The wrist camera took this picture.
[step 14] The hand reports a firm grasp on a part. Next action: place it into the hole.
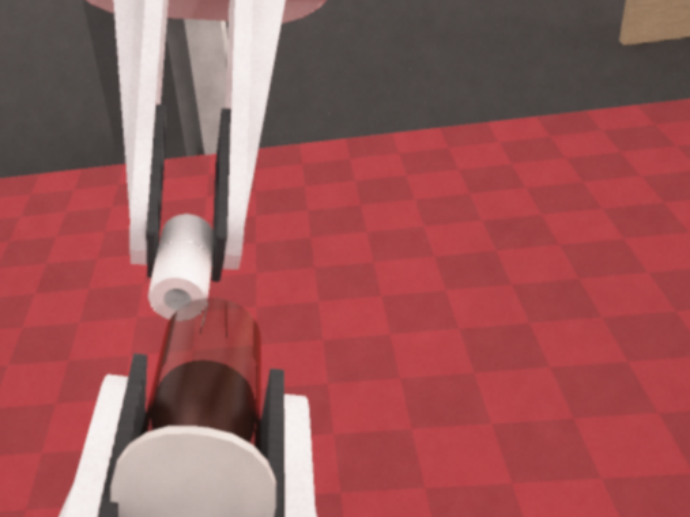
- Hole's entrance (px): (177, 299)
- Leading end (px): (216, 306)
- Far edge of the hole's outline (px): (176, 310)
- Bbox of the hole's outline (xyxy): [163, 288, 191, 310]
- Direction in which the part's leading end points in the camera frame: [0.08, -0.47, 0.88]
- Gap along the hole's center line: 1 mm
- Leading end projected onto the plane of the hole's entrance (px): (217, 302)
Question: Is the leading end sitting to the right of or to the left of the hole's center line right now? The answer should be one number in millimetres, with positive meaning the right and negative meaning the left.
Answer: 8
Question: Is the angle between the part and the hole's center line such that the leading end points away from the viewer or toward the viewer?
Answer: Away
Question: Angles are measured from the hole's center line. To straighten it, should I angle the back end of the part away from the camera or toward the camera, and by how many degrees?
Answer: Away from the camera, 11.9 degrees
